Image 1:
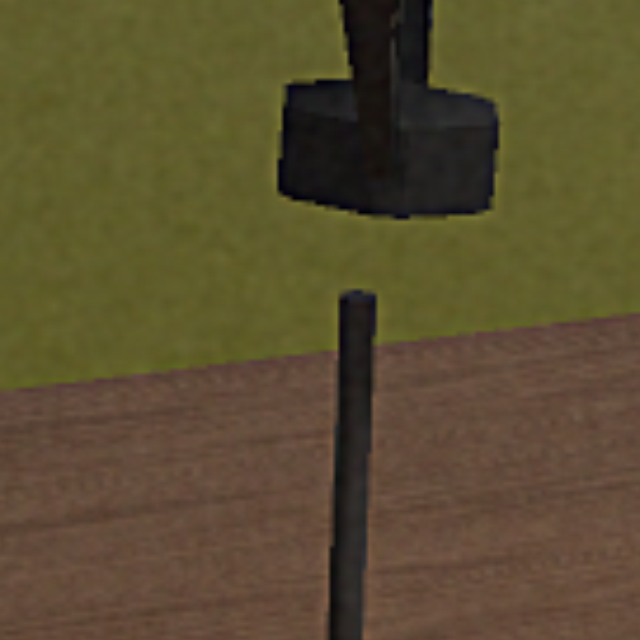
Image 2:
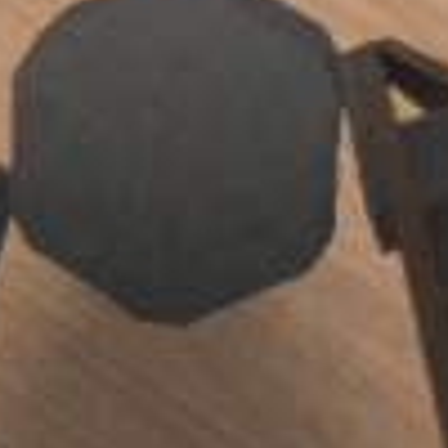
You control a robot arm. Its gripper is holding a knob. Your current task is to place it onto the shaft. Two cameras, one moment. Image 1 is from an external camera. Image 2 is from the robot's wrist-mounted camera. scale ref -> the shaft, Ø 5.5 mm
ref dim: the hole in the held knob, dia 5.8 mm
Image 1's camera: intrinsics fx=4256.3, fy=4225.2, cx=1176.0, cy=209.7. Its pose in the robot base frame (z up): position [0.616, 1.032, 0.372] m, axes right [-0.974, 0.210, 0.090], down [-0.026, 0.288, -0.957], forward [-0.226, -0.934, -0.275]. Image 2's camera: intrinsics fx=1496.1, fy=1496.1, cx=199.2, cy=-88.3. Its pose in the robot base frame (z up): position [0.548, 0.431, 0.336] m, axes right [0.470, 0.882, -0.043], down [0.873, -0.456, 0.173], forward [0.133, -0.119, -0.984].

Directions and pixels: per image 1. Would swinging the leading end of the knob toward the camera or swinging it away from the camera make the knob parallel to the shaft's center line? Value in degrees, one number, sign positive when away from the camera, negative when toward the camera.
3.0

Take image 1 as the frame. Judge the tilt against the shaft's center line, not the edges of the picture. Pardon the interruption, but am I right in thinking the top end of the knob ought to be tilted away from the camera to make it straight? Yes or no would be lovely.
No

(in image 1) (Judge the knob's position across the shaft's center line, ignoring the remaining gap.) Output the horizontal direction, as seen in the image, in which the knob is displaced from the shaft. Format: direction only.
right

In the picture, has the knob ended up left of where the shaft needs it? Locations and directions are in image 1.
No
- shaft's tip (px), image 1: (358, 296)
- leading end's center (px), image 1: (384, 191)
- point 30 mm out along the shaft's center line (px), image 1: (365, 108)
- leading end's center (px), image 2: (189, 114)
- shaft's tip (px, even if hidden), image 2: (194, 99)
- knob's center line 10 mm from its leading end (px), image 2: (177, 143)
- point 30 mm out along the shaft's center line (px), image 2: (179, 191)
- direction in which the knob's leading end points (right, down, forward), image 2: [0.11, -0.15, 0.98]
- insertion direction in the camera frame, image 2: [0.04, -0.17, 0.98]
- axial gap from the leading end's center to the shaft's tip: 17.5 mm
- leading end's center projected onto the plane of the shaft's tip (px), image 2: (197, 68)
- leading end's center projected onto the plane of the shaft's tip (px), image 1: (379, 300)
